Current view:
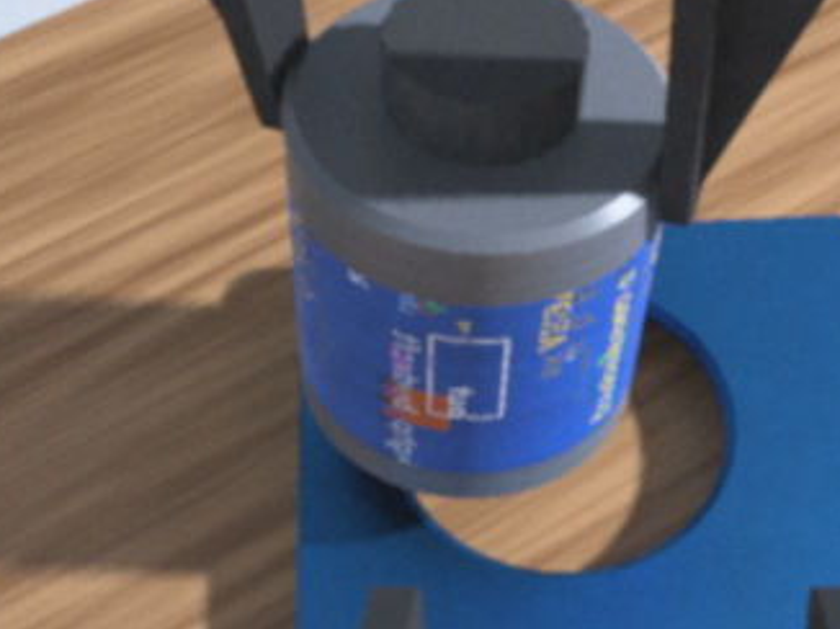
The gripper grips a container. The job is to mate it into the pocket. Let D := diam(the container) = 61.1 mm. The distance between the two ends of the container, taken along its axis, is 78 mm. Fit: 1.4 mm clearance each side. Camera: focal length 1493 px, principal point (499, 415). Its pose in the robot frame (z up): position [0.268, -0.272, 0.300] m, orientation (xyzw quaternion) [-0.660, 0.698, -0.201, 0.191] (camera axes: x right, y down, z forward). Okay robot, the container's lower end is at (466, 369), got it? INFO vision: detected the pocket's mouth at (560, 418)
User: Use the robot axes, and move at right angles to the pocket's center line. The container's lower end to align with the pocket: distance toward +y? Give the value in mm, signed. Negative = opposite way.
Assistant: -17.8
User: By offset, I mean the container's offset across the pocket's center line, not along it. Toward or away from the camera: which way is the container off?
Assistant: Away from the camera
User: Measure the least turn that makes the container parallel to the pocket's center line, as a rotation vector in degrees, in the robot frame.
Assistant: [-3, -4, 0]
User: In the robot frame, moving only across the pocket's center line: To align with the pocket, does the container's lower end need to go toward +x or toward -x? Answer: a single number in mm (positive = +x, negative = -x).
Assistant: -4.5
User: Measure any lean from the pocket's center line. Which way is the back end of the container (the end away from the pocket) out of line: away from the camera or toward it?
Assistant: Away from the camera
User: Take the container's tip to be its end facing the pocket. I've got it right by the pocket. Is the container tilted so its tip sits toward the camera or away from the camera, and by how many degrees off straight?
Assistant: Tip toward the camera, 5°
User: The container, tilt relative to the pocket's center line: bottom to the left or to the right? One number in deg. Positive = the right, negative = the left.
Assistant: -3
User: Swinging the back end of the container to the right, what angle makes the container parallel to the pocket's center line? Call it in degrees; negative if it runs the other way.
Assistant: -3
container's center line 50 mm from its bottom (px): (477, 175)
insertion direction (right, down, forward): [0.00, 0.53, 0.85]
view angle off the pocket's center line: 32 deg
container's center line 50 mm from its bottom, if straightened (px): (460, 193)
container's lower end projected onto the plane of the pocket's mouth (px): (467, 403)
